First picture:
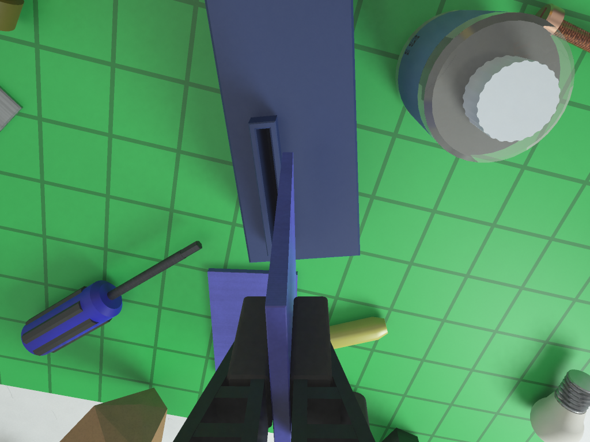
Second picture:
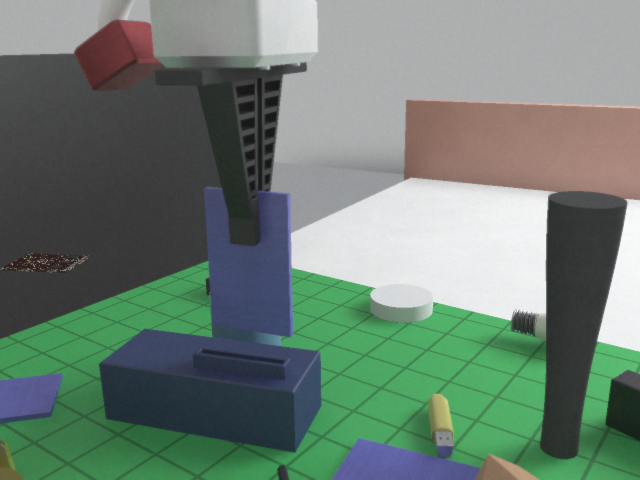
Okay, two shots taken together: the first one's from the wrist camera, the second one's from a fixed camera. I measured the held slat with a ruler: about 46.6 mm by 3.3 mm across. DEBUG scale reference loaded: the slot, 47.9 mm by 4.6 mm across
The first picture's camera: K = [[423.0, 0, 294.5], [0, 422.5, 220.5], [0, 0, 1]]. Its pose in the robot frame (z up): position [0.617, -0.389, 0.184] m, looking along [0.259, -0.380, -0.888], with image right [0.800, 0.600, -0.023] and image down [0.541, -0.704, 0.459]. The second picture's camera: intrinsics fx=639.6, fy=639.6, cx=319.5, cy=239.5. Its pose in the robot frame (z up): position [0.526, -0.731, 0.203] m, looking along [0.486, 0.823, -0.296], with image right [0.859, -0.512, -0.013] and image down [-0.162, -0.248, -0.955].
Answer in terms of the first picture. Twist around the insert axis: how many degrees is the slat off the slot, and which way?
4°, clockwise
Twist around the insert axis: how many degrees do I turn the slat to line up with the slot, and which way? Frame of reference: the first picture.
4°, counterclockwise
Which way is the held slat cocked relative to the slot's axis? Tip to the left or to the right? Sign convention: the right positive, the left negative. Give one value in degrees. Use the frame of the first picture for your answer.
-1
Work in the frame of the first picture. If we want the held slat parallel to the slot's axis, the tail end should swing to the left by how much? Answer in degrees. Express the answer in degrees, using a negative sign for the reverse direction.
1
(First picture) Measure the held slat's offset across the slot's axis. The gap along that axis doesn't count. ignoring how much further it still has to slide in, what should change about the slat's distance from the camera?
make it closer
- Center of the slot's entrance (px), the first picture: (271,194)
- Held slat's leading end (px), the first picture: (289,218)
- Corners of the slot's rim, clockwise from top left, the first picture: (255,129), (269,128), (284,250), (272,251)
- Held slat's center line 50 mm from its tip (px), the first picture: (285,314)
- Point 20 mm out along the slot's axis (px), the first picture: (266,219)
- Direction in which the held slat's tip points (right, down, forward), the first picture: [0.01, -0.46, 0.89]
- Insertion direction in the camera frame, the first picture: [0.02, -0.46, 0.89]
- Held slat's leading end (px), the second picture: (251,329)
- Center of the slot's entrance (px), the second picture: (241,355)
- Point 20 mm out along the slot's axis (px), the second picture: (239,321)
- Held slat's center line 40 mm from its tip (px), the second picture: (249,258)
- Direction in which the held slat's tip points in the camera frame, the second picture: [0.01, 0.96, 0.28]
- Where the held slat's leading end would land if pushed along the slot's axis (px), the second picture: (252,350)
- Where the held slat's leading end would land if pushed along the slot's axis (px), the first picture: (290,202)
